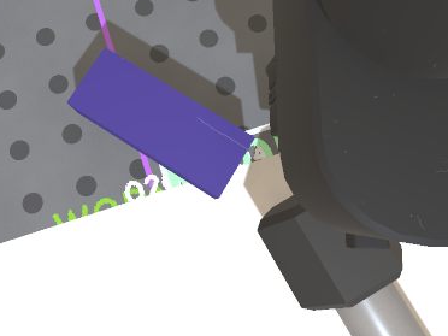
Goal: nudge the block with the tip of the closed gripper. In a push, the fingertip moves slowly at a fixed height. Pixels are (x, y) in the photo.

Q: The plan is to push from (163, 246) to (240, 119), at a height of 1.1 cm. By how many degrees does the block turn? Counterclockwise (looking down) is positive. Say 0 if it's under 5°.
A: 59
